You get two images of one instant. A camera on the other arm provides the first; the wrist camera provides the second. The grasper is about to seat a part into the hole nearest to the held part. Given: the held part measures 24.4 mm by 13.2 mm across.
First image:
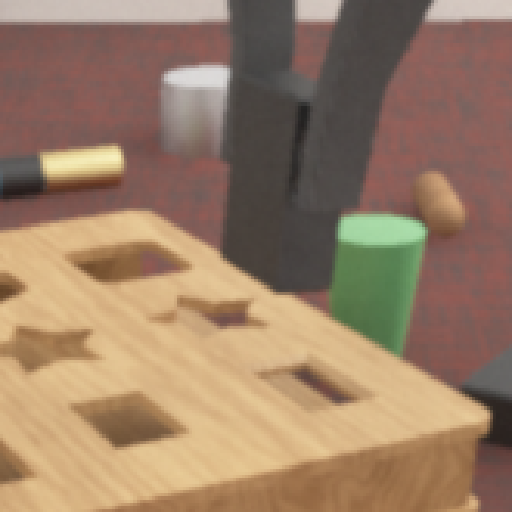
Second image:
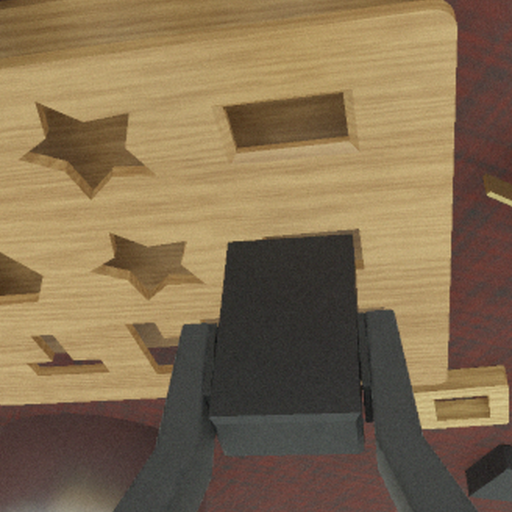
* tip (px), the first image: (274, 276)
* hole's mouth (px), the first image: (308, 380)
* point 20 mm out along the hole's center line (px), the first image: (313, 294)
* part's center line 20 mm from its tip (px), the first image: (285, 181)
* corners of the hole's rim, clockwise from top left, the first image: (252, 366), (305, 355), (367, 395), (311, 407)
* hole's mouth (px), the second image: (287, 129)
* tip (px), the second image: (293, 256)
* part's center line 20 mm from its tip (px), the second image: (291, 340)
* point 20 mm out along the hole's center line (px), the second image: (285, 201)
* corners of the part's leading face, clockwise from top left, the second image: (233, 241), (348, 233), (351, 271), (243, 277)
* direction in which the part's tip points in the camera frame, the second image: [0.05, -0.74, 0.67]
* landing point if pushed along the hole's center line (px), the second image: (295, 162)
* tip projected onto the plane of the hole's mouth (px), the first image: (268, 389)

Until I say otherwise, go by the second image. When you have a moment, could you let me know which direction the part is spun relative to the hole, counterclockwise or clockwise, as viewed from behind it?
Clockwise

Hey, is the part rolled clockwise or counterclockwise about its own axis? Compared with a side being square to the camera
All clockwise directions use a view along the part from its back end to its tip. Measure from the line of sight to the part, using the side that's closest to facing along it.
counterclockwise

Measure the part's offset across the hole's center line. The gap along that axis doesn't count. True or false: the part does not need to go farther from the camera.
True

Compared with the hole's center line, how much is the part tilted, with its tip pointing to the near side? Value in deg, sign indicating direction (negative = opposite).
-4

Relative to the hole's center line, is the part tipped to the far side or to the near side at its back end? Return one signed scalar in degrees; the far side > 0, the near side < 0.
-4

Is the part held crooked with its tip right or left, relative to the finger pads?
right

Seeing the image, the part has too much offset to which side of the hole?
The right

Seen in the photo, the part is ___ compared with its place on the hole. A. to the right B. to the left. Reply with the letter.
A

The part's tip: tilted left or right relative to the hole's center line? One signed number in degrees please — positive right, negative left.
1
